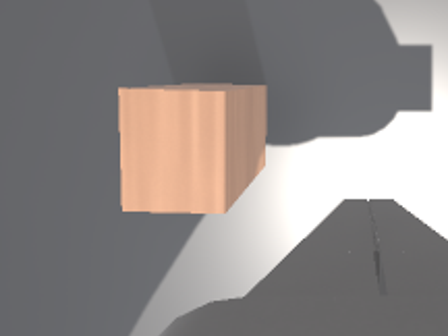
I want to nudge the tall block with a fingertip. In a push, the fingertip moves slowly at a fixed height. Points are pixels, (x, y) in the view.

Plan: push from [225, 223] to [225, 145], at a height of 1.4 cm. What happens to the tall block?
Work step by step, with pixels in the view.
In the view, it goes mostly up.
The center of mass is at [208, 135]. Projected to the push's height, it's at [225, 127].
The push's line passes through the center of mass.
Pushing up, through the center of mass, slides it with almost no turn.
Answer: It slides along with almost no turn.
